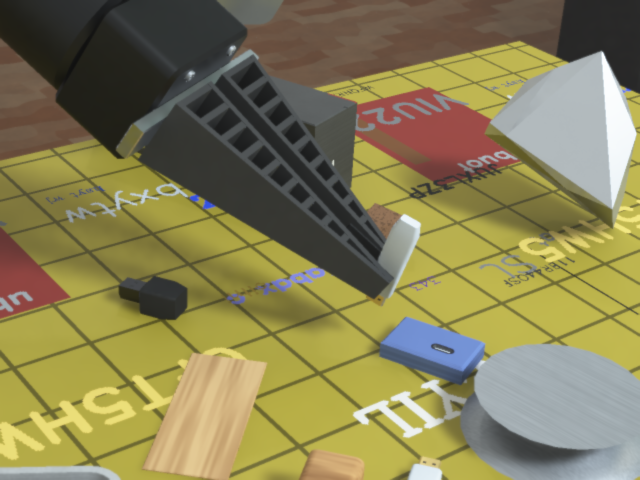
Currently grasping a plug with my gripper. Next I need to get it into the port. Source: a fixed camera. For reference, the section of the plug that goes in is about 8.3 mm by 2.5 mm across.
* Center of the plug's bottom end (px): (374, 301)
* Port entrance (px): (442, 348)
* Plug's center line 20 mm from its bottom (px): (389, 268)
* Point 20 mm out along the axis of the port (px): (447, 308)
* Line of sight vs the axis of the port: 56°
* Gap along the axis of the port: 13 mm
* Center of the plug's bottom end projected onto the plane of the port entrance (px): (372, 325)
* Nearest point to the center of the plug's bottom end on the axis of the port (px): (445, 323)

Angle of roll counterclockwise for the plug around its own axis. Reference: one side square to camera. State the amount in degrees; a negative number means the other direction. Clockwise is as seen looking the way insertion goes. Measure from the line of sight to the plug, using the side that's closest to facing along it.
-9

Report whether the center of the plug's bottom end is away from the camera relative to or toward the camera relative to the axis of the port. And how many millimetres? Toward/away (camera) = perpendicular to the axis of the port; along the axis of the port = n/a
12 mm away

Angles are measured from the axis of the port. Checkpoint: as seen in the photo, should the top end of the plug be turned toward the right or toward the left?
left

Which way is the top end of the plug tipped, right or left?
It's tipped right.

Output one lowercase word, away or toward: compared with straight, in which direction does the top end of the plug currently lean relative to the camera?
toward

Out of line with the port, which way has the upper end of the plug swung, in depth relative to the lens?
Toward the lens
